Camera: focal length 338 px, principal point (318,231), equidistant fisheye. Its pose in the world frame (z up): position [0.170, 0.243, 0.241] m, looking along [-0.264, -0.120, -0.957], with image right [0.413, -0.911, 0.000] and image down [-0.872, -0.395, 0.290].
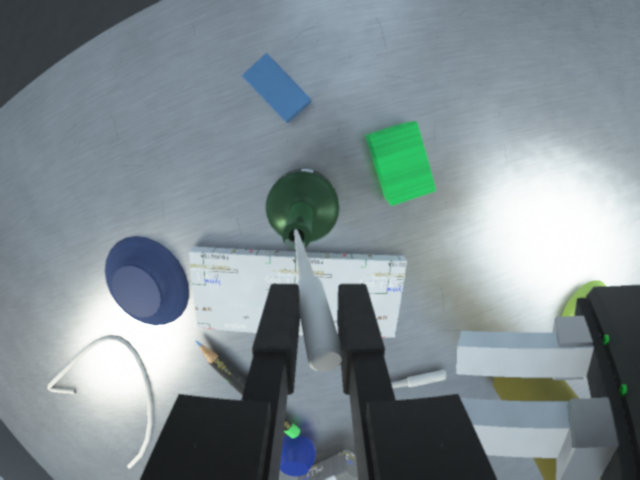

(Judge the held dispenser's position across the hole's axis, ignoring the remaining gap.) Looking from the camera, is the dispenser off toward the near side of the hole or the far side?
Near side

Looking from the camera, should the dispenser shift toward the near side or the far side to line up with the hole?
Far side

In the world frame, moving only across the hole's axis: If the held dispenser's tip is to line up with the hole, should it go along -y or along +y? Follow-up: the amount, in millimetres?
-y, 2 mm

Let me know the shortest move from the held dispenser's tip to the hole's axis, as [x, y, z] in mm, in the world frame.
[-3.6, -1.7, 0.0]

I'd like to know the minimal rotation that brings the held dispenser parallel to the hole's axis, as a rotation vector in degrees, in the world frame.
[-12, 4, 0]

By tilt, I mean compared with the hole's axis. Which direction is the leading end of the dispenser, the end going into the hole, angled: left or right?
left

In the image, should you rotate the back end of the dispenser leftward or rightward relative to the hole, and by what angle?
Leftward, 11°

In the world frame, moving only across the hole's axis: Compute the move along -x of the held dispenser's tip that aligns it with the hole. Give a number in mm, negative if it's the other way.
4

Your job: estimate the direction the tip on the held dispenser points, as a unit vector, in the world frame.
[0.07, 0.20, -0.98]

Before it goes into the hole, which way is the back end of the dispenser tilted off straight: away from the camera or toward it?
The back end is tilted 6° away from the camera.

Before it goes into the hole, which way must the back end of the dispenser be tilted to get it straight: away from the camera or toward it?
The back end must be tilted 6° toward the camera.

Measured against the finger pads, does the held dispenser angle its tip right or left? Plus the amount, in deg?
Left, 9°

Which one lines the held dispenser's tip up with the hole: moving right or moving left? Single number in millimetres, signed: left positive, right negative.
-1

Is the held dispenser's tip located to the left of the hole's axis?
Yes
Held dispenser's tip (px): (295,230)
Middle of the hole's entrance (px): (296,236)
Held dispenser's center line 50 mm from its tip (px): (309,289)
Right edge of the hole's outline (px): (304,238)
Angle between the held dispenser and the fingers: 12°
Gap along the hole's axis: 3 mm
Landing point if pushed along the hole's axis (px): (296,228)
